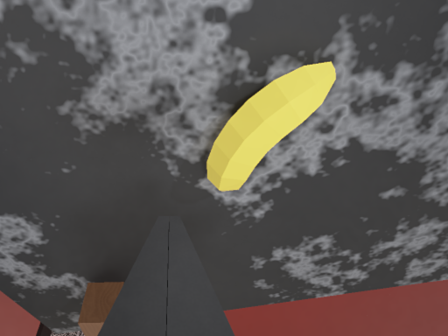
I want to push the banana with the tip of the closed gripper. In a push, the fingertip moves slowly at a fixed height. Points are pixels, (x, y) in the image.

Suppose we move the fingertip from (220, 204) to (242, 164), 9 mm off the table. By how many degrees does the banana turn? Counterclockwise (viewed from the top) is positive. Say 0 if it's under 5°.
0
